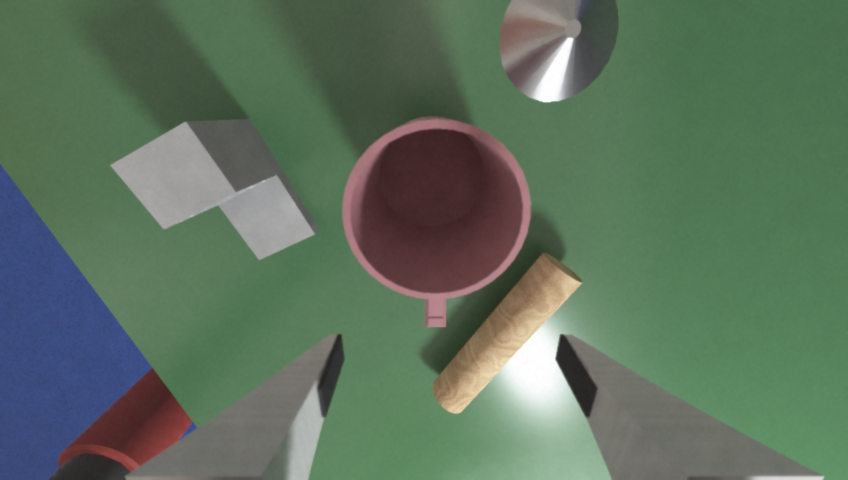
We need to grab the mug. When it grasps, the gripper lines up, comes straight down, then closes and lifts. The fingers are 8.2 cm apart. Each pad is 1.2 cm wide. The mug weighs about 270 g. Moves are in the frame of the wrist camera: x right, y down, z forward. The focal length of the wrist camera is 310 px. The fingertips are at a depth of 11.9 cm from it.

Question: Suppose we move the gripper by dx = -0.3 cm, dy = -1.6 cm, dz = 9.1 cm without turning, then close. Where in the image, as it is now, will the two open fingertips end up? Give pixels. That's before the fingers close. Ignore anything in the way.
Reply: (374, 276) and (495, 276)

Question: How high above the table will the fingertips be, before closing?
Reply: 5.2 cm

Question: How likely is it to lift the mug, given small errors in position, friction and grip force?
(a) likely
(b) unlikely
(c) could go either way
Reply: a

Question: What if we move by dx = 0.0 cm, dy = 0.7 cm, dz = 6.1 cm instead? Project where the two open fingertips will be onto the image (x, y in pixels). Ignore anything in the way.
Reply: (370, 322) and (511, 322)

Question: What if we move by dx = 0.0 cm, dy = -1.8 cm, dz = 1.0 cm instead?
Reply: (349, 294) and (546, 294)
